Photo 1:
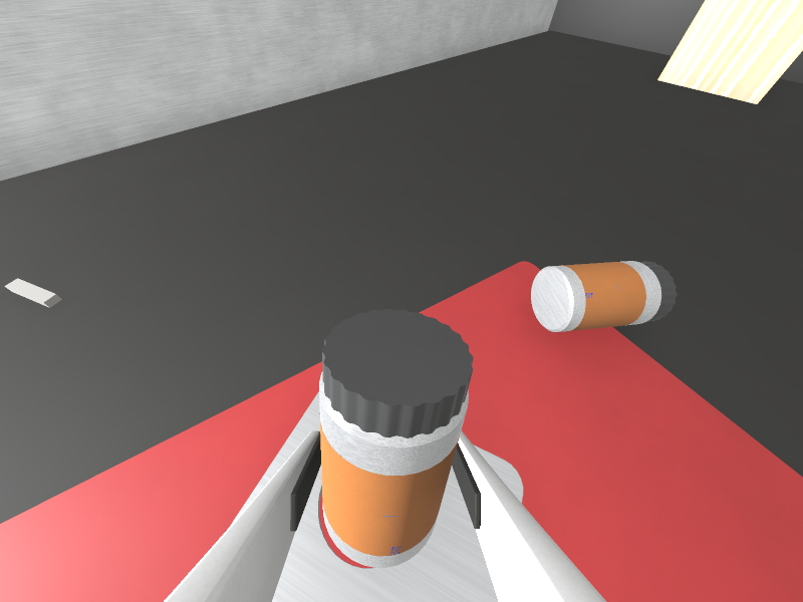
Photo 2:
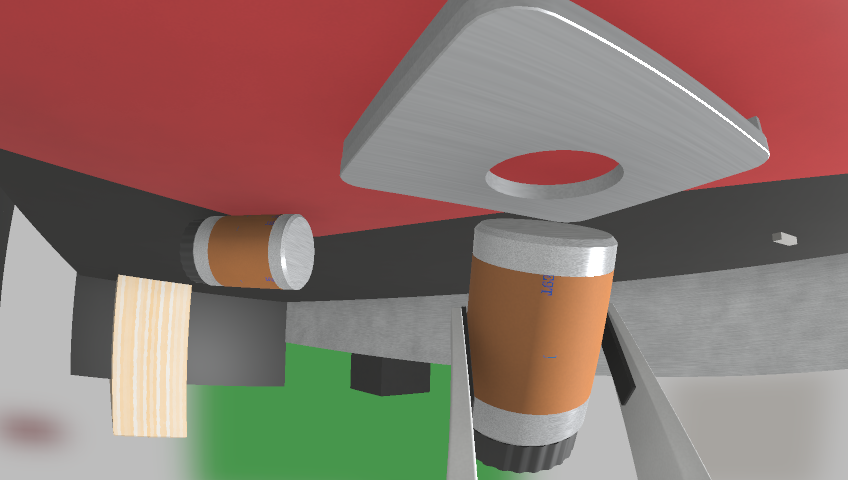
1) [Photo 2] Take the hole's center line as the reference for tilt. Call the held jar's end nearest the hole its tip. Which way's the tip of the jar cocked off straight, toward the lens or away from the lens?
Toward
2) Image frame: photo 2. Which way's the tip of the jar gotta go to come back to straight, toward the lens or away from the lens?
Away
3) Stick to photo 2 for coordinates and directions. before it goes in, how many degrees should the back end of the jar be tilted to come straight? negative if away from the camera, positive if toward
+20°
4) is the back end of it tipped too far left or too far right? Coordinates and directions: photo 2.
left
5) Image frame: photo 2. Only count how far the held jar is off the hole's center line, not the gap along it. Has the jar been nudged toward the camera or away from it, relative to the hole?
Toward it
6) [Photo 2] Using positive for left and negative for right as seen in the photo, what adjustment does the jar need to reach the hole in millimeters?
-3.7 mm
